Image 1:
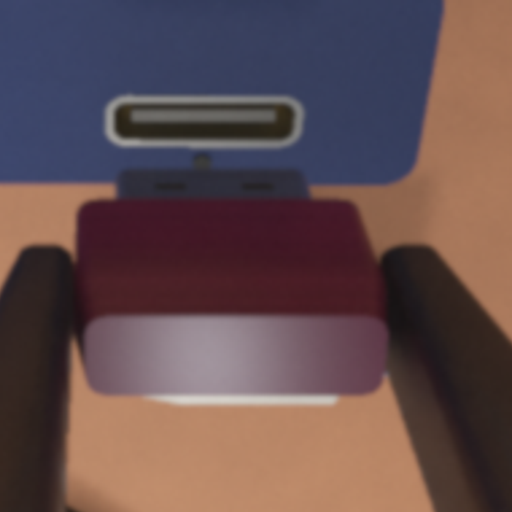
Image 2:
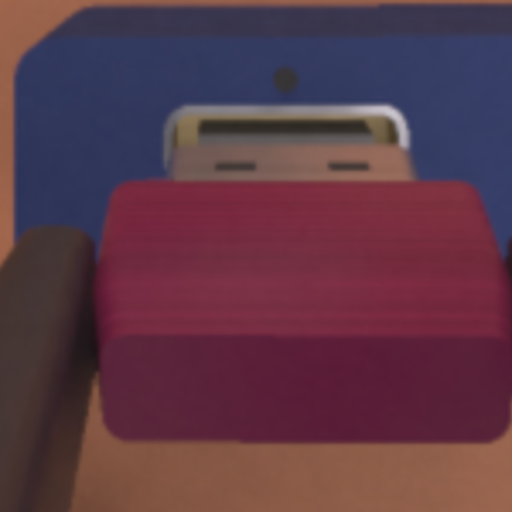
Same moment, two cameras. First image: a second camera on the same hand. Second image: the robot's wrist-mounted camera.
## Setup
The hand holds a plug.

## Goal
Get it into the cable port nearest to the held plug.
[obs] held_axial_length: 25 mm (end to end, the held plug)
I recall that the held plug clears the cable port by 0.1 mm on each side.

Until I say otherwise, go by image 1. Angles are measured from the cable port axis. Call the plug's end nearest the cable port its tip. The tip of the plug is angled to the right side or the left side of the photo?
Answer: It is angled to the left side.

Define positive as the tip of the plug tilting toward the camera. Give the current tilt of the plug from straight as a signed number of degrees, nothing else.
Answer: -15

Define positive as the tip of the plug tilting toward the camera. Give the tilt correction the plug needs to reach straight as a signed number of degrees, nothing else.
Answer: 15

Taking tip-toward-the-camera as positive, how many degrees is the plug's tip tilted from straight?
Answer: -15 degrees
